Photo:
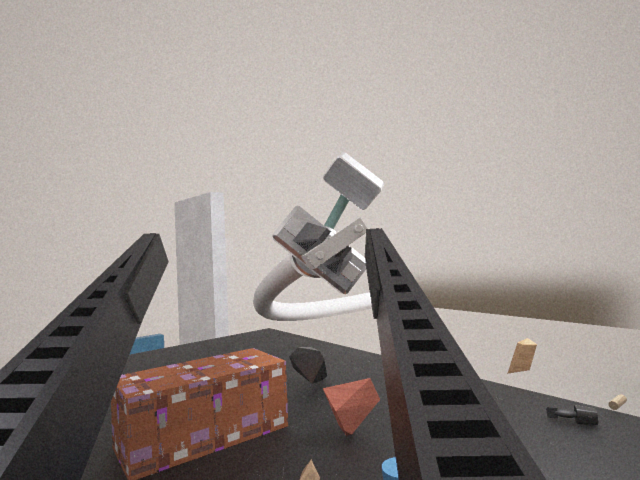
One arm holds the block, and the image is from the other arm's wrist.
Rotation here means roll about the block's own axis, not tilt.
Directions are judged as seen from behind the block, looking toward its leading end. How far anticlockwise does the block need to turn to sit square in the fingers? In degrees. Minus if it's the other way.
-17
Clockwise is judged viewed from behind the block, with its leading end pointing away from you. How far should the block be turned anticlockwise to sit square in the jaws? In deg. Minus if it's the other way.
-17
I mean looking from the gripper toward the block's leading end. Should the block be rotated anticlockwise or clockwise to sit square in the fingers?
Clockwise
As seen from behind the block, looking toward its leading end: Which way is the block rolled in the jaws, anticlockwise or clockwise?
Anticlockwise
